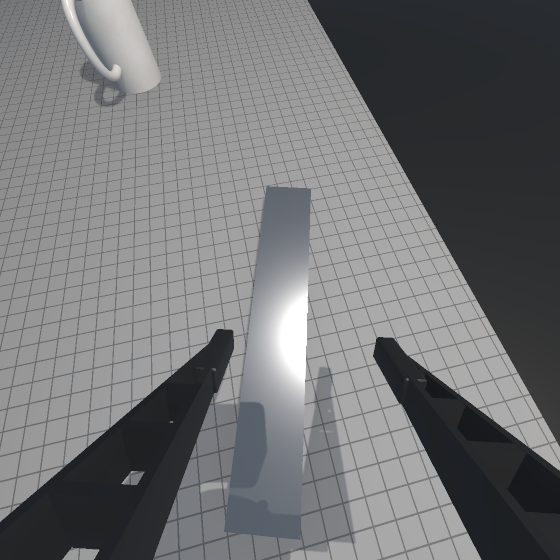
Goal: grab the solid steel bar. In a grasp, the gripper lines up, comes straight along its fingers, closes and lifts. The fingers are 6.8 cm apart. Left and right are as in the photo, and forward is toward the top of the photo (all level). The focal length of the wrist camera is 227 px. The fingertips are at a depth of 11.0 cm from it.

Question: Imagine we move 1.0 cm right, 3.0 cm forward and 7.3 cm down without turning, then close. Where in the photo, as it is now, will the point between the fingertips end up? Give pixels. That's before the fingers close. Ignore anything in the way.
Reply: (306, 316)

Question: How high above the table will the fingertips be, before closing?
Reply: 0.4 cm

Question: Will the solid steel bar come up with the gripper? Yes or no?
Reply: No
